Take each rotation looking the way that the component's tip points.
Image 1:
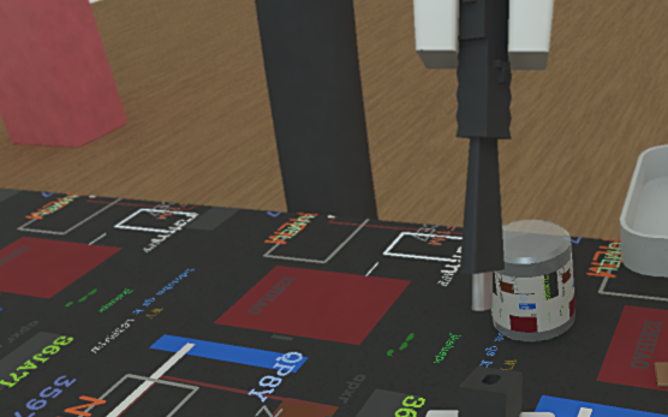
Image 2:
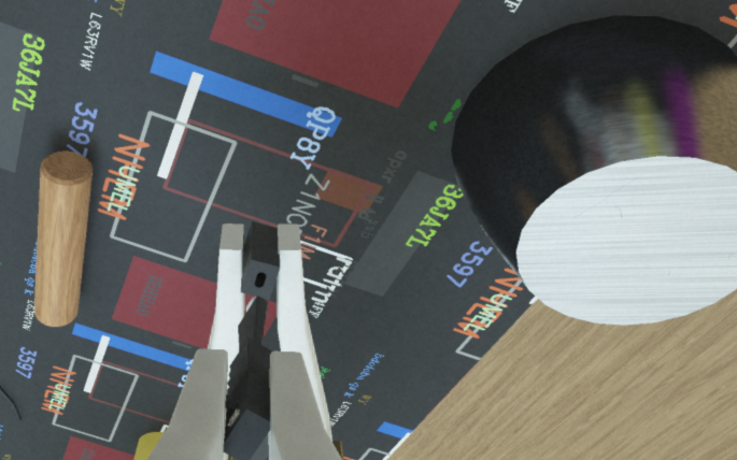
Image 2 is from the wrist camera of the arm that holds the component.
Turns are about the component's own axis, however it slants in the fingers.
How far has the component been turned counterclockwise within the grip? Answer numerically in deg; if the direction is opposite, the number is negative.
-29
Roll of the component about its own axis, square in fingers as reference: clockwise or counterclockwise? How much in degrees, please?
29 degrees clockwise
